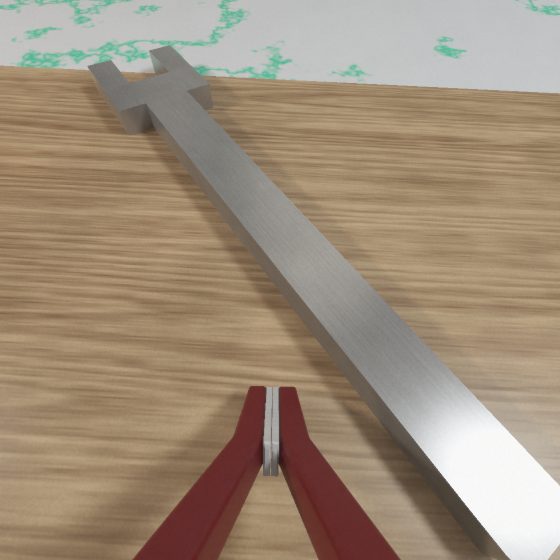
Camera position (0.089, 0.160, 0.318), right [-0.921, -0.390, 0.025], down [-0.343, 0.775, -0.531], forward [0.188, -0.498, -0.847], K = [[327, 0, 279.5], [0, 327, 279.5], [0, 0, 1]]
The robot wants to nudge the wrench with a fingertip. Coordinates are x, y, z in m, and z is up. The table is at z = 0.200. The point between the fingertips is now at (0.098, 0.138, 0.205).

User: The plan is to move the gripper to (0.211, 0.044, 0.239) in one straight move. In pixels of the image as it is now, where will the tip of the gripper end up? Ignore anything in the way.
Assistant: (127, 82)

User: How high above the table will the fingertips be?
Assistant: 0.039 m

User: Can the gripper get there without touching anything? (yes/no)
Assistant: yes
